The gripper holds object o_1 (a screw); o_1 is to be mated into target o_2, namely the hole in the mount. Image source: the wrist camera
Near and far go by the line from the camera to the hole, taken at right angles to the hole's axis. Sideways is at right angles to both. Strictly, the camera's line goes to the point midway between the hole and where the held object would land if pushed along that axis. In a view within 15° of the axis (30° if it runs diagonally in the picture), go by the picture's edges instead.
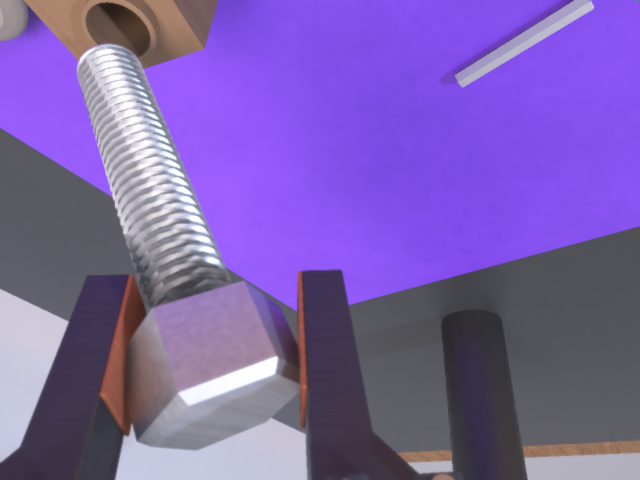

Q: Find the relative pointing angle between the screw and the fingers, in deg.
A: 22.8°
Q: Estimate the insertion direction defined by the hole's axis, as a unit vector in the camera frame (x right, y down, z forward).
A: [0.05, -0.83, 0.55]
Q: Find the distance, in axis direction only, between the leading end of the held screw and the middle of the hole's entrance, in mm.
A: 15 mm
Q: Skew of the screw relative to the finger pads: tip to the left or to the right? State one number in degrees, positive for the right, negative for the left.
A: -21.6
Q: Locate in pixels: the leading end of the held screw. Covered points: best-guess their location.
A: (109, 70)
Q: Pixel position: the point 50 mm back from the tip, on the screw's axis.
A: (149, 181)
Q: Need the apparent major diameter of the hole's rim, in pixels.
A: 71 px
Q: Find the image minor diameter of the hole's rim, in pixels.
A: 48 px
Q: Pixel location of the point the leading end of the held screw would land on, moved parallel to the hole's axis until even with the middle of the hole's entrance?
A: (122, 41)
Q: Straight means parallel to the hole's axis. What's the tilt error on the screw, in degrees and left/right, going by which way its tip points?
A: 22.0° left
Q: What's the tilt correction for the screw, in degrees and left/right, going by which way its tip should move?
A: 22.0° right
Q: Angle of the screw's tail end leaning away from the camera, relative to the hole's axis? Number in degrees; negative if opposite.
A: -17.5
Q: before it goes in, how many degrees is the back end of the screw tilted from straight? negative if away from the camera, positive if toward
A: +17.5°
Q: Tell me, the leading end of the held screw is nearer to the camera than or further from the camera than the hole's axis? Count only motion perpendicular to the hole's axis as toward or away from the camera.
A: further
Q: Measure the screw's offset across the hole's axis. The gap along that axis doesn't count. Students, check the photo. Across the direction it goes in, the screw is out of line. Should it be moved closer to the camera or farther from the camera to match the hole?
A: Closer
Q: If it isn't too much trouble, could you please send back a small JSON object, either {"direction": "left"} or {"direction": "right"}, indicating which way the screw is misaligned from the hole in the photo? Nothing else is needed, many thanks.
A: {"direction": "right"}
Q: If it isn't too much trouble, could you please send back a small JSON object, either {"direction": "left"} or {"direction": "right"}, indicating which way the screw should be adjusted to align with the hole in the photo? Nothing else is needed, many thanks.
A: {"direction": "left"}
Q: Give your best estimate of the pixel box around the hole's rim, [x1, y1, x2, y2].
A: [85, 2, 150, 58]
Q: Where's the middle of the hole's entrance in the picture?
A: (118, 31)
